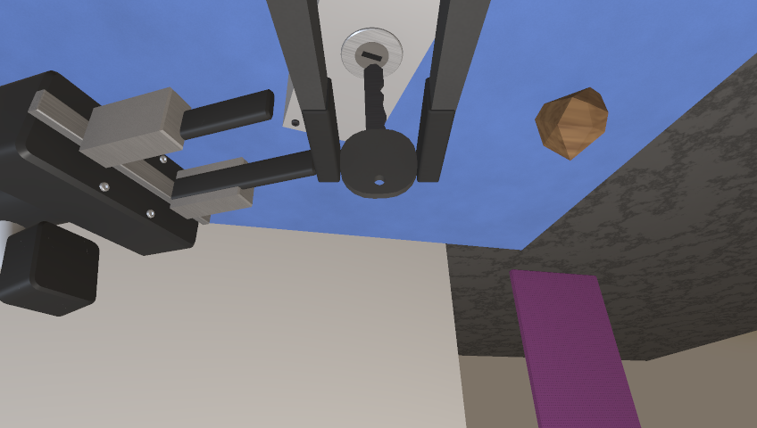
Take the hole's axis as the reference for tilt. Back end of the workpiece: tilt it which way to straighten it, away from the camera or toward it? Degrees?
Toward the camera, 3.8°

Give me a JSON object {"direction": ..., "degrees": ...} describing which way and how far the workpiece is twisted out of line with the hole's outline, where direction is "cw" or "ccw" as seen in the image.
{"direction": "ccw", "degrees": 21.5}

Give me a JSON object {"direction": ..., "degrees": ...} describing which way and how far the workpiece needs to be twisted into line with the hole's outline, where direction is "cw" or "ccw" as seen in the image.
{"direction": "cw", "degrees": 21.5}
